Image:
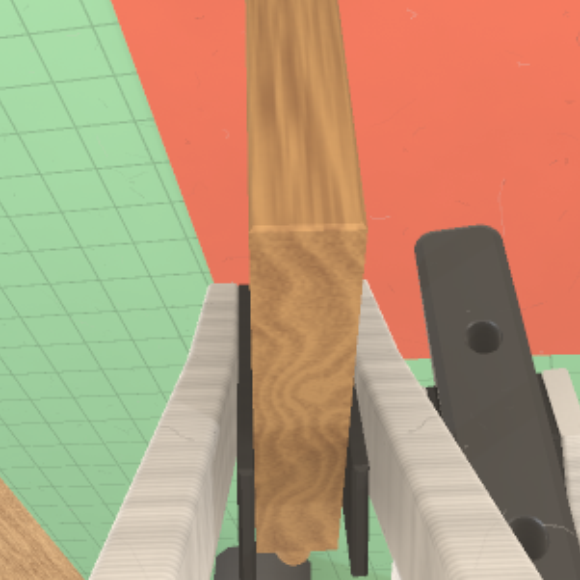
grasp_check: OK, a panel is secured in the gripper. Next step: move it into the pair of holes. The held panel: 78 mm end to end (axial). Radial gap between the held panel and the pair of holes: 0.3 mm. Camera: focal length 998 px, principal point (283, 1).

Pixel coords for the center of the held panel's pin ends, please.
(288, 439)

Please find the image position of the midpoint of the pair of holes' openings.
(503, 429)

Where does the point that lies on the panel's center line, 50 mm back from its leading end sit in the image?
(292, 231)

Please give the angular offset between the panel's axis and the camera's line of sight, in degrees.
27°

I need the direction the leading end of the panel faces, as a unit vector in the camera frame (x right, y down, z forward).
[-0.01, 0.78, 0.63]

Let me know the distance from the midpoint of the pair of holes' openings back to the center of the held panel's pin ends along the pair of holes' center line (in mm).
4 mm

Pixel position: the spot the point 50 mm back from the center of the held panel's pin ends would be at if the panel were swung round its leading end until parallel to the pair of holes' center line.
(217, 244)

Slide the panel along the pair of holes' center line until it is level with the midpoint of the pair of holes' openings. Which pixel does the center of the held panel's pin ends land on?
(292, 452)

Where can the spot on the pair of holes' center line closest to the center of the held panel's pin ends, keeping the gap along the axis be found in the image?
(502, 416)

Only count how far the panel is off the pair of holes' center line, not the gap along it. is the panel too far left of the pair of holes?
yes

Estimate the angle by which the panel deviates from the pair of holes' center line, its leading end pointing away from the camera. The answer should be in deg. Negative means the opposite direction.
0

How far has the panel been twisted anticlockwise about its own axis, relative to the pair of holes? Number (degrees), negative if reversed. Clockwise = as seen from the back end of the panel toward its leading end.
0

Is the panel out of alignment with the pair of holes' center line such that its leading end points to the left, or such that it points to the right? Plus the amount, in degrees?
Left, 10°
